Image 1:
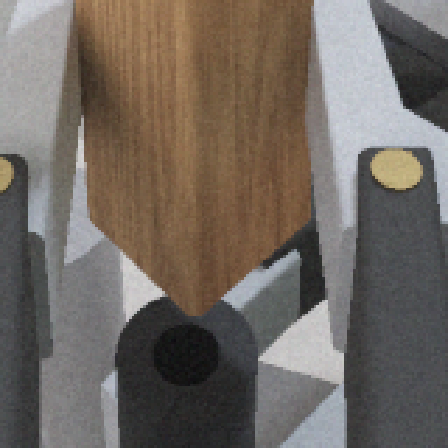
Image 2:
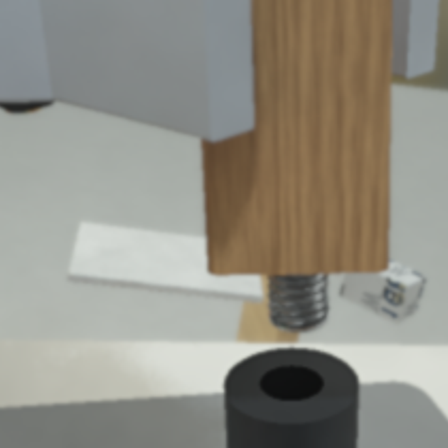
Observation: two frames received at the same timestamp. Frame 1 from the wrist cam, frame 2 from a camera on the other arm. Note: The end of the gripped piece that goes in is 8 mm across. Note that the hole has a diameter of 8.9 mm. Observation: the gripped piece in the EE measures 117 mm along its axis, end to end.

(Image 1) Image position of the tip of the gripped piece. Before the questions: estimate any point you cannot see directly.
[200, 271]
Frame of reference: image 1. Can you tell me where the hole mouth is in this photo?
[186, 354]
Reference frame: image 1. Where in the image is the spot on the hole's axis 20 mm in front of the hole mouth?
[185, 250]
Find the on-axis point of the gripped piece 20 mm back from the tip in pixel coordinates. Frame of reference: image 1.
[198, 165]
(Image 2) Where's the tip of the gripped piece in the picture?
[299, 319]
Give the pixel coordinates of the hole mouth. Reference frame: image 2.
[291, 382]
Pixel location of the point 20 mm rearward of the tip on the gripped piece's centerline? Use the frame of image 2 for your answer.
[296, 169]
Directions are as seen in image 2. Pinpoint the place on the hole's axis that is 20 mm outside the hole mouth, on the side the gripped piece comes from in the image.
[290, 251]
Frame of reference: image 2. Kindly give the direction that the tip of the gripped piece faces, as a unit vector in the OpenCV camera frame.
[0.01, 0.89, 0.45]
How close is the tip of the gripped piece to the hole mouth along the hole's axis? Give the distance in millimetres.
12.0 mm
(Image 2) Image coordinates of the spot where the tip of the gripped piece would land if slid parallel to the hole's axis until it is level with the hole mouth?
[299, 397]
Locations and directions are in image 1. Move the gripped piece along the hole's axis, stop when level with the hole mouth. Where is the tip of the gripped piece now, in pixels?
[200, 332]
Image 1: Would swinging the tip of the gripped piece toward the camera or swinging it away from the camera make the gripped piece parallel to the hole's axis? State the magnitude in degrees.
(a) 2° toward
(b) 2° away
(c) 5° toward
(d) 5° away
a
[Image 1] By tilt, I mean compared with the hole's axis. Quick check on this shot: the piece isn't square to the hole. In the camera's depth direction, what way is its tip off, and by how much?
Away from the camera, 2°
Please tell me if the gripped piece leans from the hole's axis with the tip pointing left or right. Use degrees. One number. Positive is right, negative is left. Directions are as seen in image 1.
1
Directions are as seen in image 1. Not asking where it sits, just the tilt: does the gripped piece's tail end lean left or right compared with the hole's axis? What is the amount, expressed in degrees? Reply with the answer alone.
1° left
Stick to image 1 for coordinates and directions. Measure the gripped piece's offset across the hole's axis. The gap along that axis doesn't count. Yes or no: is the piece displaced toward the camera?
No
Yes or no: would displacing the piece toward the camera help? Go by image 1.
Yes
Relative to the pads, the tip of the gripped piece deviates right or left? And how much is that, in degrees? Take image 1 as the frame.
1° right
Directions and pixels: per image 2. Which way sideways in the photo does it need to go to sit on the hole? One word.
left
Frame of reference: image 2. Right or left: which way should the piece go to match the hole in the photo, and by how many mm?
Left, 1.0 mm
